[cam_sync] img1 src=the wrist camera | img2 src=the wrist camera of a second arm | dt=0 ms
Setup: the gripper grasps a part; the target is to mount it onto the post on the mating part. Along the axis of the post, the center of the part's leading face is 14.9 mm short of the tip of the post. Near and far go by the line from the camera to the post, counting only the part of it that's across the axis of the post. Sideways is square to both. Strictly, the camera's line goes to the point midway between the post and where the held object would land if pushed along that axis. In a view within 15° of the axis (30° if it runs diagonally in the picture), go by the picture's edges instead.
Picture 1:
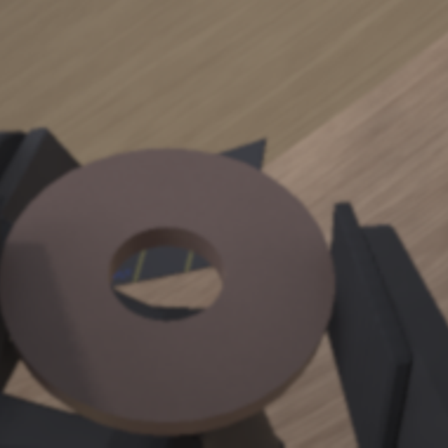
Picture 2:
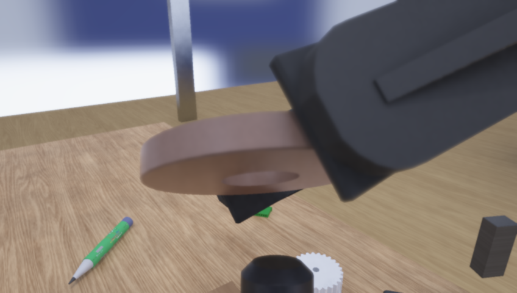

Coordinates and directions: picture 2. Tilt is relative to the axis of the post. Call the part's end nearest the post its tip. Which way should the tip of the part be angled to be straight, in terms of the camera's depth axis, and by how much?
Away from the camera, 12°
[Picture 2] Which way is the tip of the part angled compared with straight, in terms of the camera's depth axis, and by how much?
Toward the camera, 12°
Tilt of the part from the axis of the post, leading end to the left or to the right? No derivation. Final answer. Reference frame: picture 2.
Right
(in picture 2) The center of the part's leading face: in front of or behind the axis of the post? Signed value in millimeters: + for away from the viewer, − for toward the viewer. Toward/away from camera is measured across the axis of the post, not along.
-1.3
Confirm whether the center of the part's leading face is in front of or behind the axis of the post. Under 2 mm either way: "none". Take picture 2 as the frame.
none
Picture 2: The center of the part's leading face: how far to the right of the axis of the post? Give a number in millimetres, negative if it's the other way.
-3.1
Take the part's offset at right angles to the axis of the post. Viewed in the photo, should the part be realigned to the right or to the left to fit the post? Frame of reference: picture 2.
Right
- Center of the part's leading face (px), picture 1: (166, 291)
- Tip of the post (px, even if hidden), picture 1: (190, 359)
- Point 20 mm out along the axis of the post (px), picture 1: (156, 295)
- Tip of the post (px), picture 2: (277, 261)
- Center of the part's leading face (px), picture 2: (260, 179)
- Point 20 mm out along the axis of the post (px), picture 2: (277, 151)
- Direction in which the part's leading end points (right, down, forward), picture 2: [0.07, 0.96, -0.27]
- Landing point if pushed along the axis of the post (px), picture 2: (259, 263)
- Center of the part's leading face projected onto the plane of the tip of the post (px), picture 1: (190, 338)
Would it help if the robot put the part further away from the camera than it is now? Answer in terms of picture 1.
No
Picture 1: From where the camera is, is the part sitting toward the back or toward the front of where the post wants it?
back
